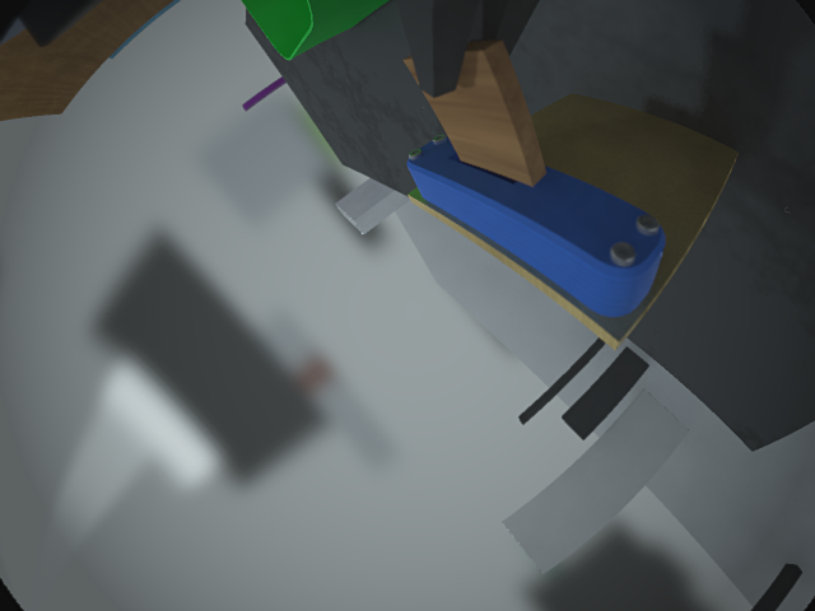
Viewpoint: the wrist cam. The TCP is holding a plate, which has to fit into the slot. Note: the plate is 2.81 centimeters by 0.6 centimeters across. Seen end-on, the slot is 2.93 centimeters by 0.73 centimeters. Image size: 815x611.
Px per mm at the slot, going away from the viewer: 1.7
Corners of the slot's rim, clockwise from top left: (447, 158), (463, 147), (531, 171), (513, 184)
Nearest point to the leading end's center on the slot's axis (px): (485, 161)
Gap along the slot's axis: 0.5 mm
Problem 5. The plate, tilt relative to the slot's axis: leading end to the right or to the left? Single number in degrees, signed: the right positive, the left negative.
6
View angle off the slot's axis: 60 degrees
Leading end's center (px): (500, 166)
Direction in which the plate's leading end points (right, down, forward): [0.47, 0.44, 0.76]
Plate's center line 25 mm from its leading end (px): (466, 89)
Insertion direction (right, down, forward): [0.38, 0.53, 0.76]
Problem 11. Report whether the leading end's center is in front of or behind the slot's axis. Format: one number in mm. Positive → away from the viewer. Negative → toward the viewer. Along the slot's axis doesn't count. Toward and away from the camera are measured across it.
-4.4
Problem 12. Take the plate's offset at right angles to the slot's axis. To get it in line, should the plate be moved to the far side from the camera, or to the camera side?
To the far side from the camera, 4.4 mm.
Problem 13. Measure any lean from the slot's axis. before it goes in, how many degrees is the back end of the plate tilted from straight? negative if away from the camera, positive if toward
+5°
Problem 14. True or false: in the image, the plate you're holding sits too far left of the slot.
False
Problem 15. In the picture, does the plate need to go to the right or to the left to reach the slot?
It needs to go to the left.
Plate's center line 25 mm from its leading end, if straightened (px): (475, 84)
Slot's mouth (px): (485, 163)
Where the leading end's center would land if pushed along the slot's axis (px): (500, 167)
